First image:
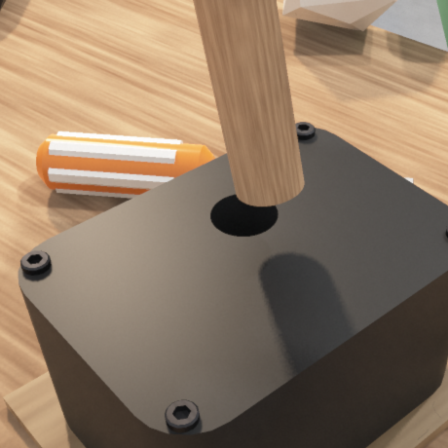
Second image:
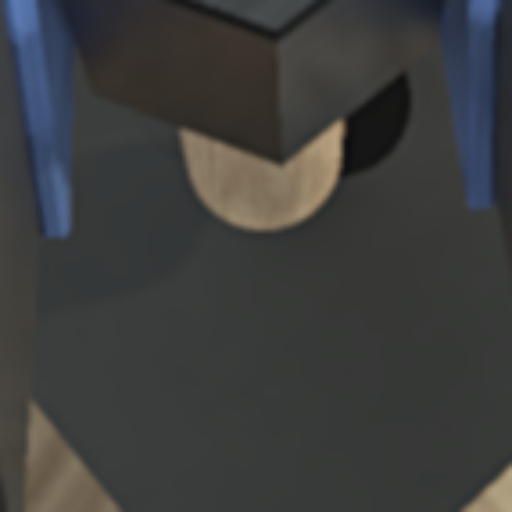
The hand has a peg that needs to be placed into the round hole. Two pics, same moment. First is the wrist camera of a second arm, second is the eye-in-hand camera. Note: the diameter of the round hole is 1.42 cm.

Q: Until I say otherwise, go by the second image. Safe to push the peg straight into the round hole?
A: Not yet. Tilt the peg's upper end 5° to the left and 8° toward the bottom of the picture, pivoting on its tip. Move the peg 5.6 mm to the right and 5.6 mm toward the top of the picture. Then push it straight in.

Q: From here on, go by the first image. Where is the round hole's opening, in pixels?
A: (244,214)

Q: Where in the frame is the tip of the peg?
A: (270,186)

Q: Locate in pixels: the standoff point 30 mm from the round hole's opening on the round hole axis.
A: (237,86)

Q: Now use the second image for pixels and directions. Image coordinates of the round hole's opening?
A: (336,100)

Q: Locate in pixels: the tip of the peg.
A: (263,152)

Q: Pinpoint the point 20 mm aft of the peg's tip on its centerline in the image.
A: (259,97)

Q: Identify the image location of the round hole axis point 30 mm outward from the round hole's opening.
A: (308,64)

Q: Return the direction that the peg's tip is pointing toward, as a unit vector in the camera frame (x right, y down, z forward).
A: [0.02, 0.38, 0.92]

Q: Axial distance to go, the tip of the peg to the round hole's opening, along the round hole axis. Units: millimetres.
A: 11.6 mm

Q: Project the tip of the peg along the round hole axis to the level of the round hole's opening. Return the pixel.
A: (276,161)

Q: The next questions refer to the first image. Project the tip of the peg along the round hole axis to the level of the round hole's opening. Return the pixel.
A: (270,232)
